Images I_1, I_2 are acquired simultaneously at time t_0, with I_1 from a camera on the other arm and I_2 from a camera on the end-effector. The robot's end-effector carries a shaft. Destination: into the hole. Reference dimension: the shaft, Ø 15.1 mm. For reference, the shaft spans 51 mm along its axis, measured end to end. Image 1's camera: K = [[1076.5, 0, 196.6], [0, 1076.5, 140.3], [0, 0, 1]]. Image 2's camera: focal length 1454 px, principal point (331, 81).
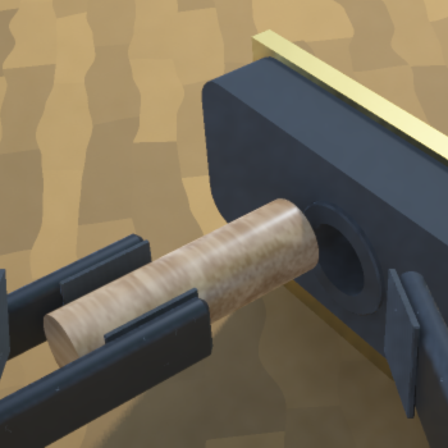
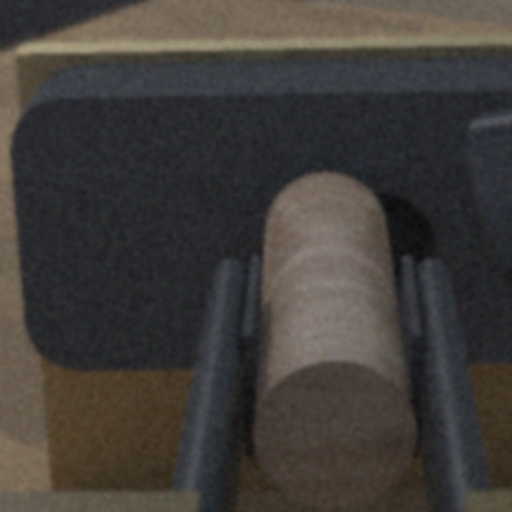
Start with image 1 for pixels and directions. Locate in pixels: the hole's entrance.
(337, 260)

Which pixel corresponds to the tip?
(293, 234)

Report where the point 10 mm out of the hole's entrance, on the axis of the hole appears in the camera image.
(297, 282)

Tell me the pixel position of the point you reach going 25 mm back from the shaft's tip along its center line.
(187, 289)

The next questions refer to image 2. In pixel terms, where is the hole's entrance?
(378, 248)

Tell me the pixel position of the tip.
(325, 229)

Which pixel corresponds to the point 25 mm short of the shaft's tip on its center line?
(329, 314)

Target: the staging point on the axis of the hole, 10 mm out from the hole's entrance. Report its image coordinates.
(380, 280)

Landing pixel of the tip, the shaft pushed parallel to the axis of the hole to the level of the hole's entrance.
(325, 213)

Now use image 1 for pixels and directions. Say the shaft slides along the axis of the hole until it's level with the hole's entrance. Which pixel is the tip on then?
(315, 222)

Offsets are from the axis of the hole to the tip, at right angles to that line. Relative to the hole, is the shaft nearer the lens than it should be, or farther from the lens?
Farther

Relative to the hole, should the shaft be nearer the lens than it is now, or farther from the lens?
Nearer

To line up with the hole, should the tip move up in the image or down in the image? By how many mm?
8 mm down

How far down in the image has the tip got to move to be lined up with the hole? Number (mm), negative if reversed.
8

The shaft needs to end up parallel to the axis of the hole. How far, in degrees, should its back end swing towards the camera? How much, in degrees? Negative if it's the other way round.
-1

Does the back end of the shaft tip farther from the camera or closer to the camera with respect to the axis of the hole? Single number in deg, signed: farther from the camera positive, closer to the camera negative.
-1

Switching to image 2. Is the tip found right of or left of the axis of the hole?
left

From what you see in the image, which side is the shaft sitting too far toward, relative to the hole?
The left
